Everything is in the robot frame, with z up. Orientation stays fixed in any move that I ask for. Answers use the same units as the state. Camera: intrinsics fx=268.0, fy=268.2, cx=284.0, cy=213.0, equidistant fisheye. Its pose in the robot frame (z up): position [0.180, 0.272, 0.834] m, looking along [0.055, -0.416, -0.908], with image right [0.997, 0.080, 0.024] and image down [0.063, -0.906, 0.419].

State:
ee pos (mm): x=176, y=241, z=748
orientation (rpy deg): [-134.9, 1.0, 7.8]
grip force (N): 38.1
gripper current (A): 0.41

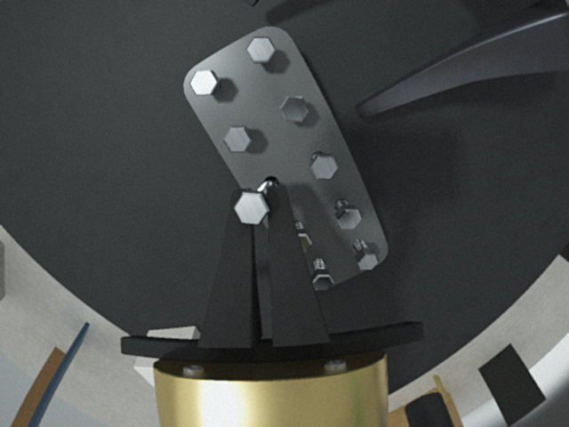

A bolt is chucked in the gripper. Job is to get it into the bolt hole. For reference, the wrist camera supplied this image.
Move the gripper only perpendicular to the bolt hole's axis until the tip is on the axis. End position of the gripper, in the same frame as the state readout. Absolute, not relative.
x=176, y=242, z=748
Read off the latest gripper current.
0.41 A
